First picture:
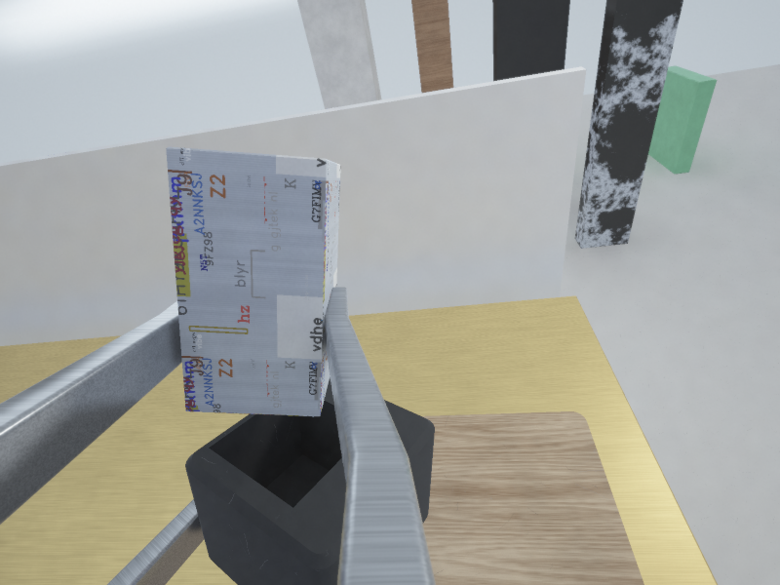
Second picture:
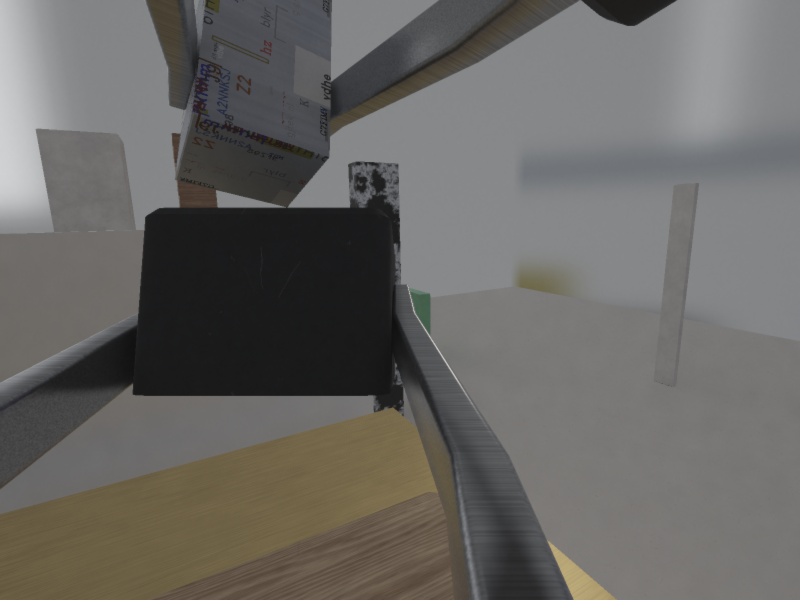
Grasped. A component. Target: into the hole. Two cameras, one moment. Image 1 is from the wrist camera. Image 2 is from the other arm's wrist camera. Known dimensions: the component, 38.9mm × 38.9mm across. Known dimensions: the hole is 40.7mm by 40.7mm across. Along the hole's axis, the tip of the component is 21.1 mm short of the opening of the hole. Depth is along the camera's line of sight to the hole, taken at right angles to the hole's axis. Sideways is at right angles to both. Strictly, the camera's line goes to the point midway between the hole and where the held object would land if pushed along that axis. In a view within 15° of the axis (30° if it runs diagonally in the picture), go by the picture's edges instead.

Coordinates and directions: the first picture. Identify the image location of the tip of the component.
(270, 382)
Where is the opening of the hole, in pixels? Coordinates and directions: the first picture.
(294, 435)
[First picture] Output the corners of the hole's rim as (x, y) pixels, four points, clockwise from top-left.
(208, 447), (295, 386), (374, 424), (293, 507)
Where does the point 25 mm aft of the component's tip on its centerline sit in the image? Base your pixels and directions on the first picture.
(270, 313)
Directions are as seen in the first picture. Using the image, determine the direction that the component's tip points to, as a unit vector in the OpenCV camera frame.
[-0.07, 0.96, 0.26]
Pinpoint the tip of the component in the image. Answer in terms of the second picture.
(249, 169)
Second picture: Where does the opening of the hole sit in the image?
(271, 234)
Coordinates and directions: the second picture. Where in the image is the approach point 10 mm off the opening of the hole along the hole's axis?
(272, 204)
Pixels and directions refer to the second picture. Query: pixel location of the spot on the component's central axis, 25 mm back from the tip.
(254, 105)
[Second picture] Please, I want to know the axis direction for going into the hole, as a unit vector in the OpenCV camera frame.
[0.00, 0.99, -0.11]
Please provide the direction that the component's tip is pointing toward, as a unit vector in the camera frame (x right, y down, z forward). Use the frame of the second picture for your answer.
[0.03, 0.96, -0.26]
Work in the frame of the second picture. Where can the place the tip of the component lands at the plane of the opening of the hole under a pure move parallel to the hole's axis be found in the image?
(246, 233)
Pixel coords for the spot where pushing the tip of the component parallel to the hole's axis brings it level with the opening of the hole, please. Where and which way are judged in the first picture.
(277, 430)
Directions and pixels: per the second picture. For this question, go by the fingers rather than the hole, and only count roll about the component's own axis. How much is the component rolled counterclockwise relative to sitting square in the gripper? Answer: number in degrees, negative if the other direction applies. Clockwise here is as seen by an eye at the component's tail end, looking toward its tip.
0.2
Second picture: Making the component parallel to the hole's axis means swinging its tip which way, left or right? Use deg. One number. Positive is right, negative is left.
1.1
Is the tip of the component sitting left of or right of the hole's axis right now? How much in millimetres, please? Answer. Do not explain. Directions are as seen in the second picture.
7 mm left
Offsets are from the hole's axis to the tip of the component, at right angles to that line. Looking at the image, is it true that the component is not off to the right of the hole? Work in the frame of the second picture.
Yes
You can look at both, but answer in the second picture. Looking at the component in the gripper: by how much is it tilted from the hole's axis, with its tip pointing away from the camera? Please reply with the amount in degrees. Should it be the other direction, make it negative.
-8.9
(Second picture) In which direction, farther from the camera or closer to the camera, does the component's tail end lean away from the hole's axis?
farther
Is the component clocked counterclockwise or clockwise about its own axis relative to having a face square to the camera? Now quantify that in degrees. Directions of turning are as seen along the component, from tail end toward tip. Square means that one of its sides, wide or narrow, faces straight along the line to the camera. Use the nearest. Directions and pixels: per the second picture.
12.4° counterclockwise
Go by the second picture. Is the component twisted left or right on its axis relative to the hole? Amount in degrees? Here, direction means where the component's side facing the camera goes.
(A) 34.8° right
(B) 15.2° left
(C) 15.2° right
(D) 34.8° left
A
